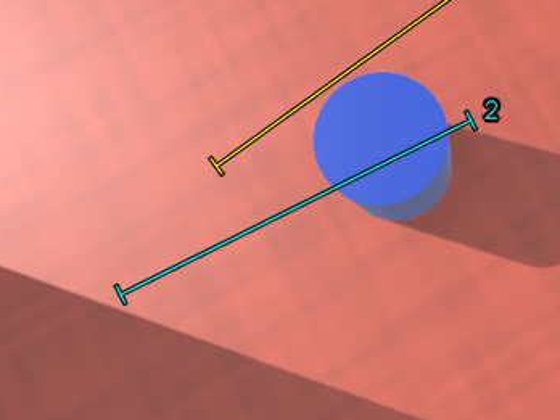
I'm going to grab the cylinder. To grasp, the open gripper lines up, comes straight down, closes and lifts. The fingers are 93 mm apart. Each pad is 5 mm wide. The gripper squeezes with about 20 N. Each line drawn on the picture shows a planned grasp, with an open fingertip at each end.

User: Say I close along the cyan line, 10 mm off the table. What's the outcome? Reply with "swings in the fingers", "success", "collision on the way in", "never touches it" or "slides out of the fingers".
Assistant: success
